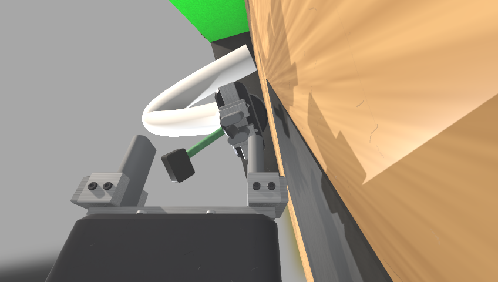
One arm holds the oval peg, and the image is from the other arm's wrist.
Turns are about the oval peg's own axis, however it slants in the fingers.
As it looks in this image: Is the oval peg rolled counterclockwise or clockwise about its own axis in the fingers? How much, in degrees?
21.7° counterclockwise
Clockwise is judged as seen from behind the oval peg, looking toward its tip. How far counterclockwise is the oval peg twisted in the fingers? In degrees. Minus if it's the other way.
-21.7
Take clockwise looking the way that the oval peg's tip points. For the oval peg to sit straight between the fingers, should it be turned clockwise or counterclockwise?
counterclockwise
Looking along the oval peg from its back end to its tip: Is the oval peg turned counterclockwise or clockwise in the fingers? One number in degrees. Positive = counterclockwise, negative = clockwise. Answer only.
-21.7
